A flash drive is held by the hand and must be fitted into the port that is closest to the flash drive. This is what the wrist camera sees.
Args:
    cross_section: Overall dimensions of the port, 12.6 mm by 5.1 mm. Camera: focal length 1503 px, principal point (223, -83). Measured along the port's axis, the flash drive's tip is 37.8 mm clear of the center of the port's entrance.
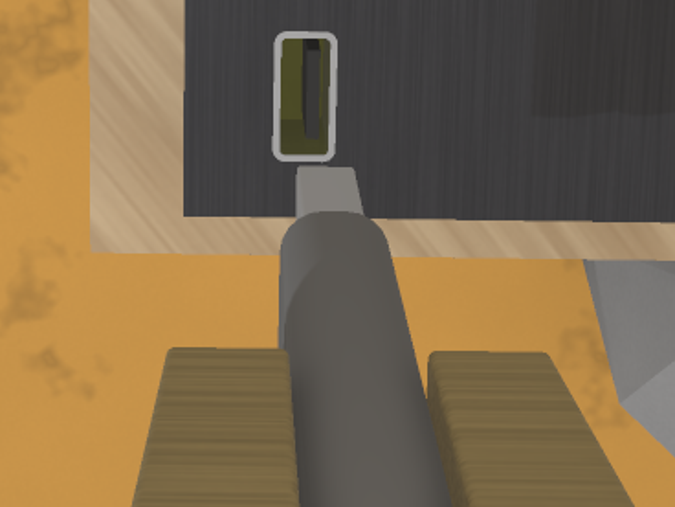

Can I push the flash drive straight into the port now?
Yes. It's lined up and straight, so slide it straight in.
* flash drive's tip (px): (323, 238)
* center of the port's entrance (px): (304, 97)
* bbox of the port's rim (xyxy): [279, 37, 330, 155]
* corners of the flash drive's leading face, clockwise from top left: (296, 165), (354, 166), (350, 310), (293, 309)
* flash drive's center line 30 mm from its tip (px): (350, 433)
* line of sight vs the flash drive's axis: 22°
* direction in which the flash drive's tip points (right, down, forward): [0.01, -0.17, 0.98]
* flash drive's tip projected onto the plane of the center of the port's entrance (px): (303, 96)
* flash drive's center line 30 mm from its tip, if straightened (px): (352, 435)
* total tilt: 0°
